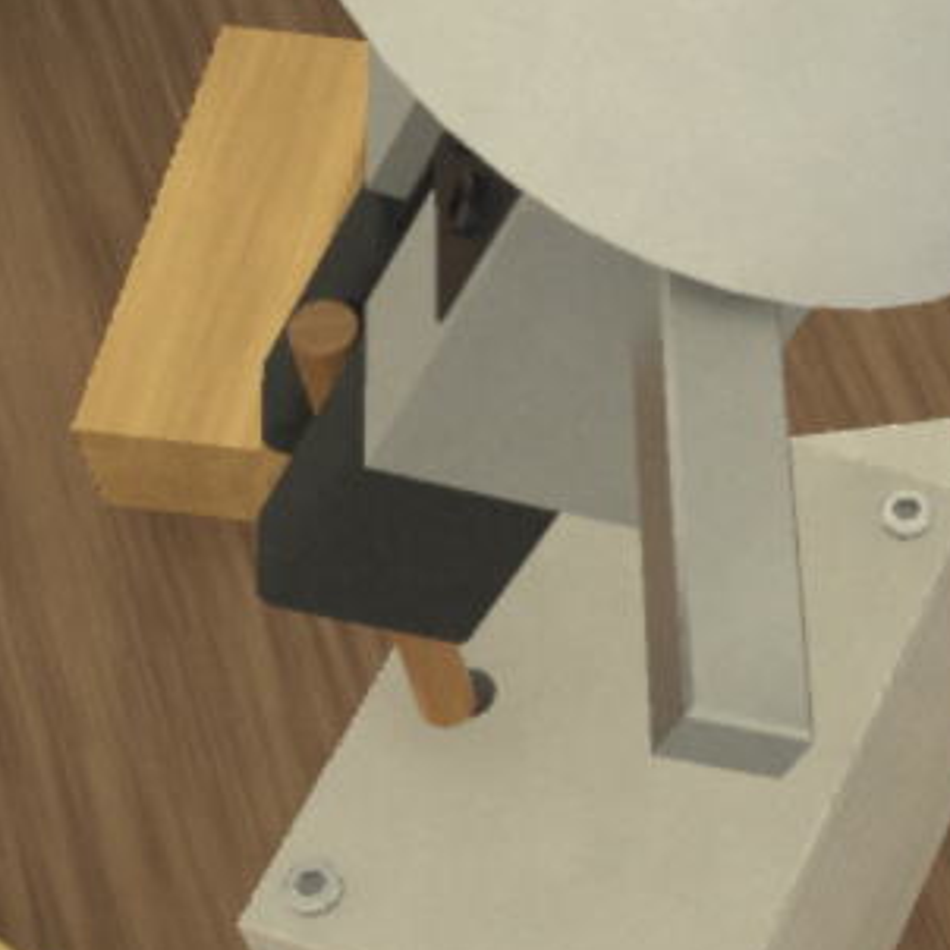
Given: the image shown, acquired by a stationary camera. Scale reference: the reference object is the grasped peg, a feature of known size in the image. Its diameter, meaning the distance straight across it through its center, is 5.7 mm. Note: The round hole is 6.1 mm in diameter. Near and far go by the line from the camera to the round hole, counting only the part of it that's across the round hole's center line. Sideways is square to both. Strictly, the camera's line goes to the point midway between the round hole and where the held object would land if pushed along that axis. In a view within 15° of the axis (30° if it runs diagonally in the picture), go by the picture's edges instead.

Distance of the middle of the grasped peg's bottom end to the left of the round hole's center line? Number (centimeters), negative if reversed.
+0.20
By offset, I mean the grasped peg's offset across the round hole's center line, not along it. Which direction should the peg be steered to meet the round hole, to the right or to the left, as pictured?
It should be steered to the right.
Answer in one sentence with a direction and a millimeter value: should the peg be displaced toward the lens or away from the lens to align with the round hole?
It should be displaced 0.6 mm away from the lens.
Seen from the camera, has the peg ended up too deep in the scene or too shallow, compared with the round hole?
Too shallow
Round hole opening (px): (465, 693)
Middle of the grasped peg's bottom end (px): (447, 703)
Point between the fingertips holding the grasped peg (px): (365, 501)
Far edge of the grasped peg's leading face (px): (439, 680)
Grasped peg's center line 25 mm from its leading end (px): (400, 562)
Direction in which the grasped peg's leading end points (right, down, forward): [-0.04, 0.50, 0.86]
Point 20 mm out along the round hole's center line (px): (429, 581)
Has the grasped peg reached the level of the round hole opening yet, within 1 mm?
Yes
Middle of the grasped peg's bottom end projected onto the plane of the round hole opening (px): (447, 704)
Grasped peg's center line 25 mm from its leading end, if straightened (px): (400, 562)
